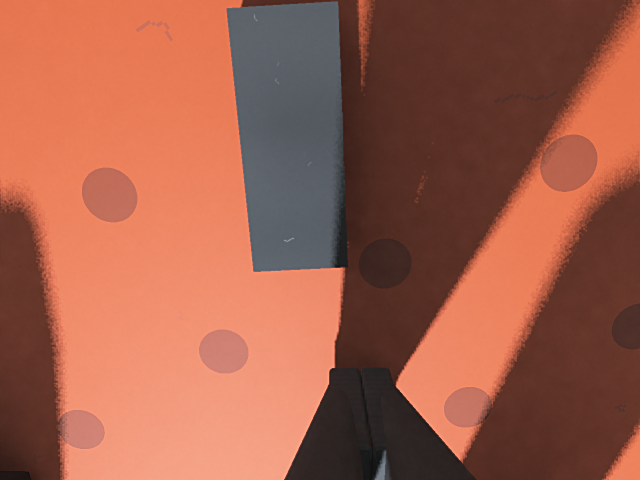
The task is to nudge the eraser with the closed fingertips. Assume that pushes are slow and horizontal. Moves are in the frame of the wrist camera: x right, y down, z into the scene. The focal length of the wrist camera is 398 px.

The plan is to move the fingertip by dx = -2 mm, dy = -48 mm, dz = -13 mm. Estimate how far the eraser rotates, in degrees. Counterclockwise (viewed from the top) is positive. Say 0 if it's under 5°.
9

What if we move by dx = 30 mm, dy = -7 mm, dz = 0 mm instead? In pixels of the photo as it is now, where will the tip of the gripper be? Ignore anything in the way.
[470, 370]
